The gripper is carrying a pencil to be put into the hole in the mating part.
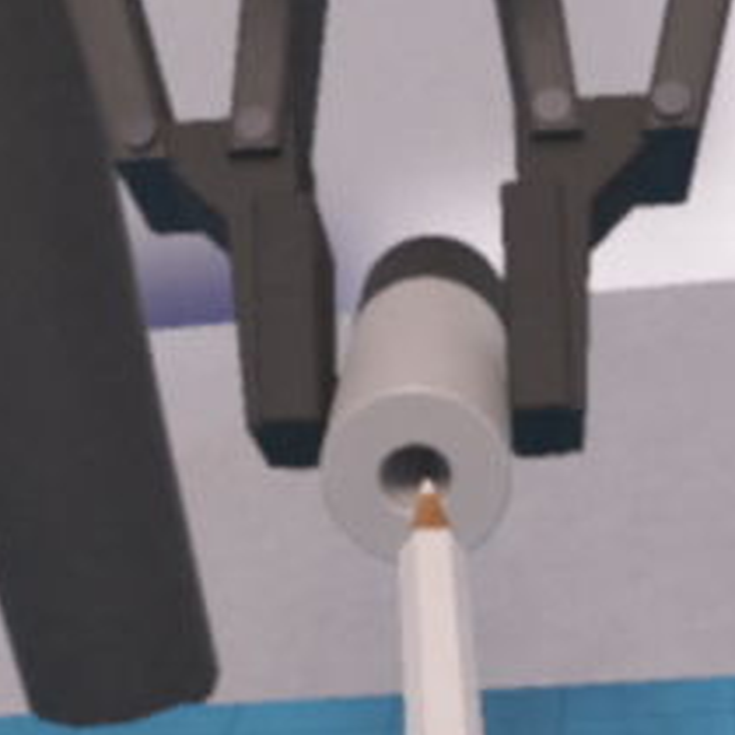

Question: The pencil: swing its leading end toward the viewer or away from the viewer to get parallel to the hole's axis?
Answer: Away
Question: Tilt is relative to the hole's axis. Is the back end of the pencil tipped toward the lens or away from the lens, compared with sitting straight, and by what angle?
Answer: Away from the lens, 11.5°
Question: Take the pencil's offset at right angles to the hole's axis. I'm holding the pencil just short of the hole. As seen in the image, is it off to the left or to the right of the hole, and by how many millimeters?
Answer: To the right, 1.4 mm
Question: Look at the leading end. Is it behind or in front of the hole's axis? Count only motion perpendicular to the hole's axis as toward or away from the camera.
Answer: In front
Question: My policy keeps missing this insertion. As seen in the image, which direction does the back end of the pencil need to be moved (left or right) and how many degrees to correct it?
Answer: Left, 5.5 degrees
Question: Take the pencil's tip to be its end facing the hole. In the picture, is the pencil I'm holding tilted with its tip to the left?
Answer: Yes
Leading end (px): (427, 482)
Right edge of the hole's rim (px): (452, 484)
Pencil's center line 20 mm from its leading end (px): (434, 589)
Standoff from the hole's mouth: 0.0020 m
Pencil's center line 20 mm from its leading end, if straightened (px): (420, 558)
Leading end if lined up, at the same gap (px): (415, 487)
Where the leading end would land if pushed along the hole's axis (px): (427, 476)
